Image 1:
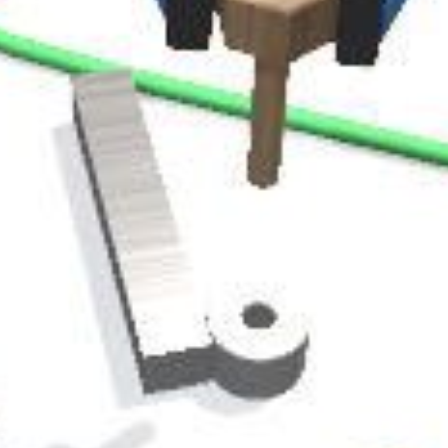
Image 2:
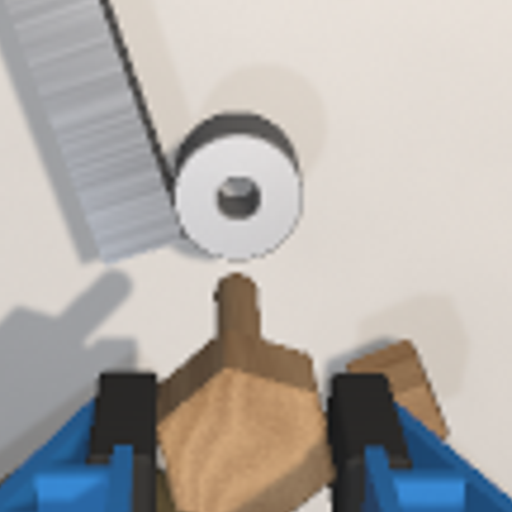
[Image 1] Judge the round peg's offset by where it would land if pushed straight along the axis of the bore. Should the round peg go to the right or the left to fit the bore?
It should go to the right.

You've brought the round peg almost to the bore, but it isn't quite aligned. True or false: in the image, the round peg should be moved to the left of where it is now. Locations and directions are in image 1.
False

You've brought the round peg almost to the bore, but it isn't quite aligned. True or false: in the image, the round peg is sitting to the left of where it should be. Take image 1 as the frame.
True
